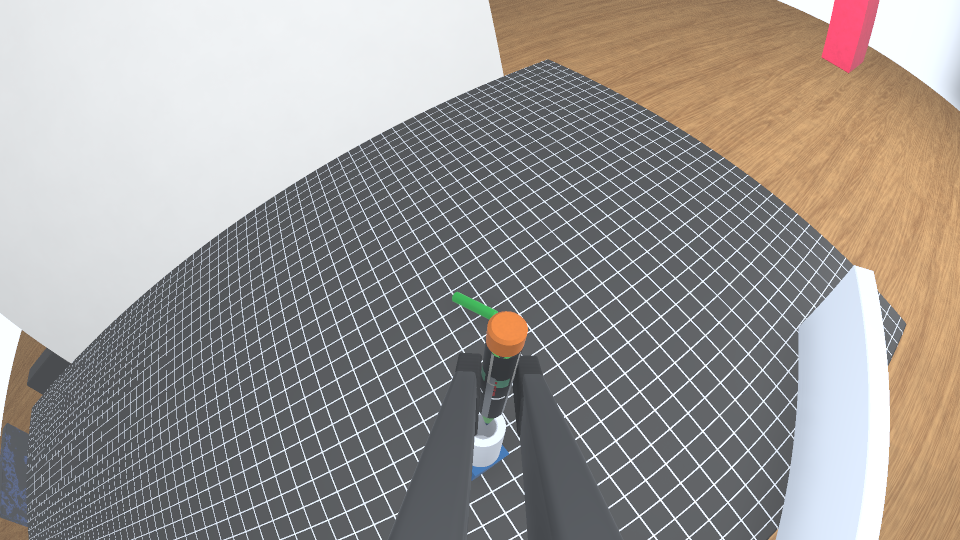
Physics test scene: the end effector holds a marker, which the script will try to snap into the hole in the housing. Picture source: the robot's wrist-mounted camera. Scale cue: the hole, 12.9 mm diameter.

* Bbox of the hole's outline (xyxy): [469, 413, 496, 438]
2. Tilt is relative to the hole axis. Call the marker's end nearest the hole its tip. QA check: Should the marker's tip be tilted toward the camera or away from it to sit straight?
The tip should be tilted 3° toward the camera.
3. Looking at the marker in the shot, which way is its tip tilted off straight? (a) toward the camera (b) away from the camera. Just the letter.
b
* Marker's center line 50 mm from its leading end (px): (496, 381)
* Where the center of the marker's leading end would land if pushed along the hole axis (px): (486, 426)
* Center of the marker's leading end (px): (486, 424)
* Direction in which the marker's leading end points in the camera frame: [-0.06, 0.66, 0.75]
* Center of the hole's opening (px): (483, 425)
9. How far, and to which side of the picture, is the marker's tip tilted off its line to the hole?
2° to the left
